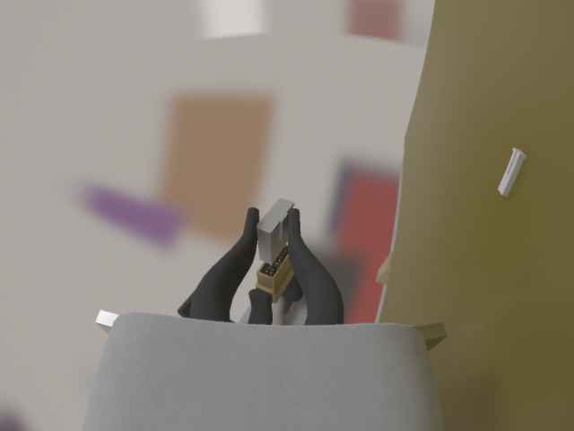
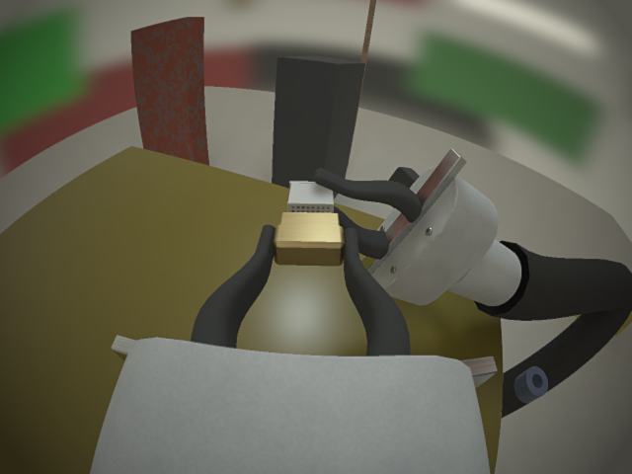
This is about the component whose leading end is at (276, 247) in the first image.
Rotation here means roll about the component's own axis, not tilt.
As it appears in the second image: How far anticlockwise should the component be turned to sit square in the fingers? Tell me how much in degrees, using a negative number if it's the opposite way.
-25

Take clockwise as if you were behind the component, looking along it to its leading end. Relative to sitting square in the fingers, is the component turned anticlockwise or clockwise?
Clockwise

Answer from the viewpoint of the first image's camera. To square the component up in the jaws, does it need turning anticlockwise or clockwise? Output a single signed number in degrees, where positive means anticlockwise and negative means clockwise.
25

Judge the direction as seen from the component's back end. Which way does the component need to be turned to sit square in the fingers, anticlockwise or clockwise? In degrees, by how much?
Anticlockwise, 25 deg
